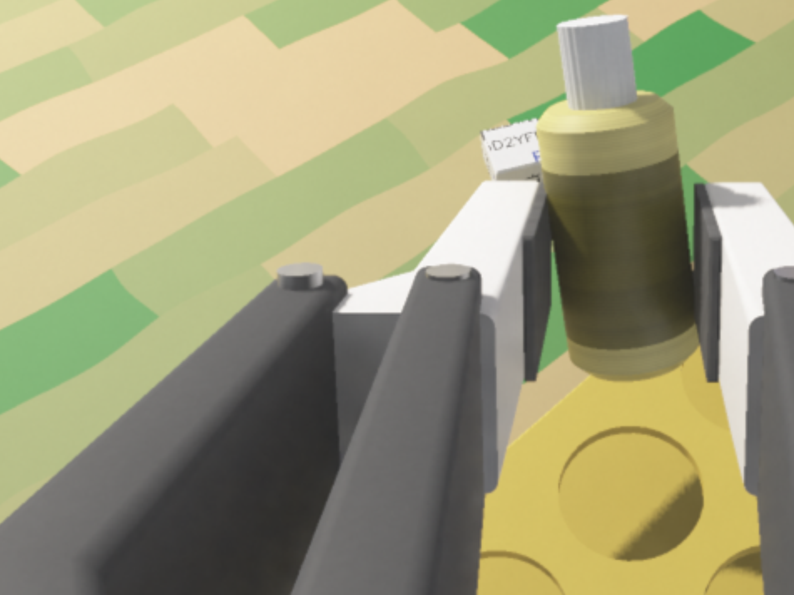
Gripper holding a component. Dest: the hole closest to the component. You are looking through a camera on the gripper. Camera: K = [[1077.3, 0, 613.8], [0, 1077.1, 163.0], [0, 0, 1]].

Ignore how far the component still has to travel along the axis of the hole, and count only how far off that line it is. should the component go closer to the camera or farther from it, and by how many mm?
closer to the camera, 4.0 mm
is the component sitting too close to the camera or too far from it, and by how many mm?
too far from the camera, 4.0 mm
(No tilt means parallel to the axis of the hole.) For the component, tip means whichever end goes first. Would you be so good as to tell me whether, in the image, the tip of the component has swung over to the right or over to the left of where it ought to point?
It has swung 7.9° over to the right.
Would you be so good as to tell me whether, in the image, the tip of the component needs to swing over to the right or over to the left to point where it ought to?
It needs to swing 7.9° over to the left.
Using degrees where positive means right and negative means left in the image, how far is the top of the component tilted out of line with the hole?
-7.9°
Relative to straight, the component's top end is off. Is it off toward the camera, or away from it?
away
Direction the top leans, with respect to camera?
Away from the camera.
